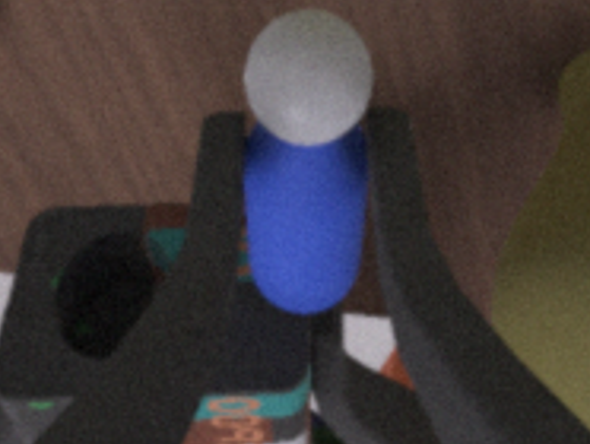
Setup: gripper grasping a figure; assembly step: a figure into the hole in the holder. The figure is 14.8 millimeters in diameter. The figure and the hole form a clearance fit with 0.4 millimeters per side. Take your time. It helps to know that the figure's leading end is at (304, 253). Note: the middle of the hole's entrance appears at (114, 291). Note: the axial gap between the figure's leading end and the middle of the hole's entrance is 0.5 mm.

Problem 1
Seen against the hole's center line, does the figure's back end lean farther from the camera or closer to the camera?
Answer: Closer

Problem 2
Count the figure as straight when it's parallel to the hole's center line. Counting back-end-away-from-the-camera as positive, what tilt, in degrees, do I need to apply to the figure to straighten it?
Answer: 3 degrees

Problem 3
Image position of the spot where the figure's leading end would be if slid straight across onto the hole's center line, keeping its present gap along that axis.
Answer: (113, 290)

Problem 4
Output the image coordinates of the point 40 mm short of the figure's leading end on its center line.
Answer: (308, 85)

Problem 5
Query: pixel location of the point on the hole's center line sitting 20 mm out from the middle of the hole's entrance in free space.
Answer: (90, 212)

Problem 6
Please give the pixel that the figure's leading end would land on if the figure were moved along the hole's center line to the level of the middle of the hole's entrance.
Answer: (304, 255)
